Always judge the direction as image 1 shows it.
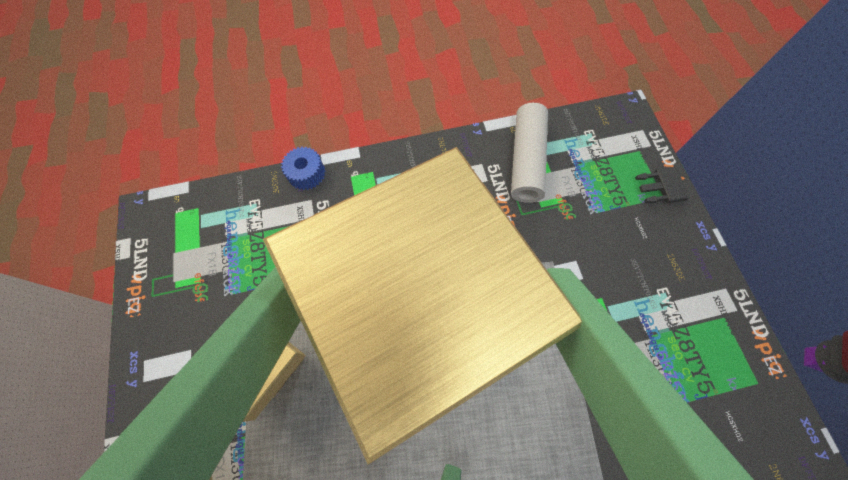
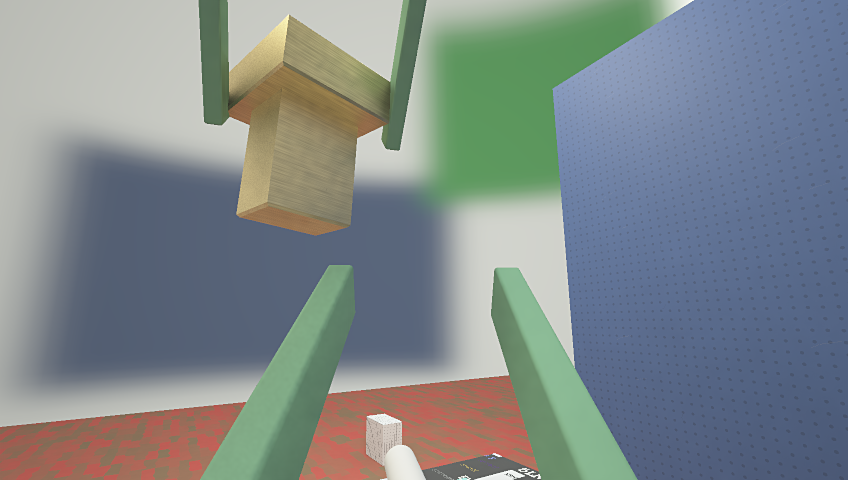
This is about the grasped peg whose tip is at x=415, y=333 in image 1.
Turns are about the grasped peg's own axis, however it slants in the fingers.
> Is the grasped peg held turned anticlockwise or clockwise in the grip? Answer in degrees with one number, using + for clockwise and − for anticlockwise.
-31
